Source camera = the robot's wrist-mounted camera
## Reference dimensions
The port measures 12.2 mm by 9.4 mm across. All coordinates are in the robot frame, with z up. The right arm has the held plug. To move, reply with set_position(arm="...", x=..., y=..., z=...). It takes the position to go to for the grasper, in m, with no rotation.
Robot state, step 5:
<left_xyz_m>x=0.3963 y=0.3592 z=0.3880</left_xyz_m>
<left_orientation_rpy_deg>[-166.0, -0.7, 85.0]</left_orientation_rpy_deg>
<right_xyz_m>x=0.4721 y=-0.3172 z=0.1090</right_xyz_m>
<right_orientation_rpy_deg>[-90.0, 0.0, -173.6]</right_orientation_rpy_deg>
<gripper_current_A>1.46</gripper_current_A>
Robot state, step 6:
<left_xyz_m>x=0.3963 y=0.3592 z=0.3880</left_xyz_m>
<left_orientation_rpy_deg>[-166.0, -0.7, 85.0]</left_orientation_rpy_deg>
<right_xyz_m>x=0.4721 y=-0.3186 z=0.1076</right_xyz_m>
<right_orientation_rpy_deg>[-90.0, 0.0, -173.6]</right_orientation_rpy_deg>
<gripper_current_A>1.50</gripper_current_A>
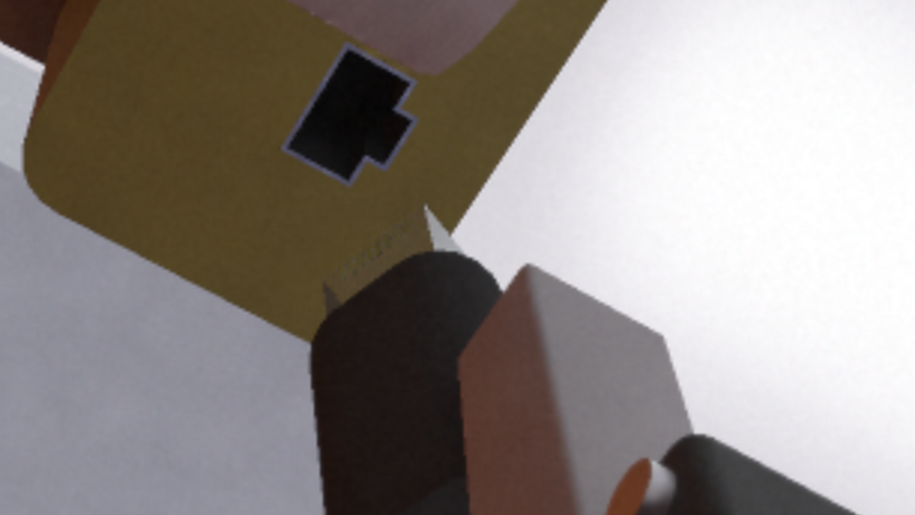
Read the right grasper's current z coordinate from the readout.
0.1076 m

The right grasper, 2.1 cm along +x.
set_position(arm="right", x=0.4931, y=-0.3186, z=0.1076)
